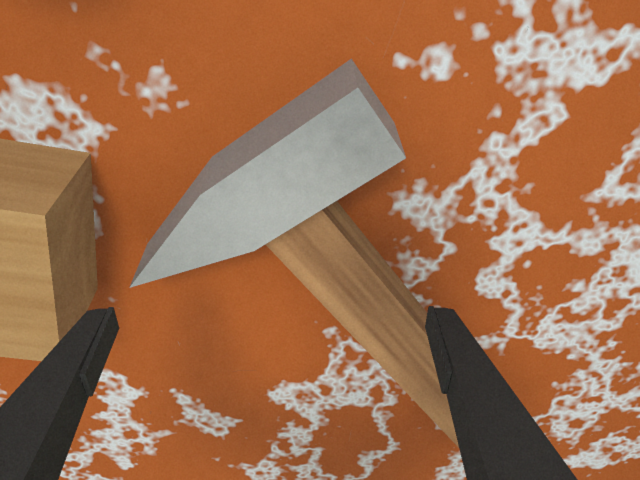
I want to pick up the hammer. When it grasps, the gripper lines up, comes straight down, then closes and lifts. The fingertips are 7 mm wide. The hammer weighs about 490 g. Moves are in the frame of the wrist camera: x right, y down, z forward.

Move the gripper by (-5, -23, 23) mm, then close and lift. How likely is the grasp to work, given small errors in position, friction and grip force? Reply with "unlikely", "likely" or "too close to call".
unlikely
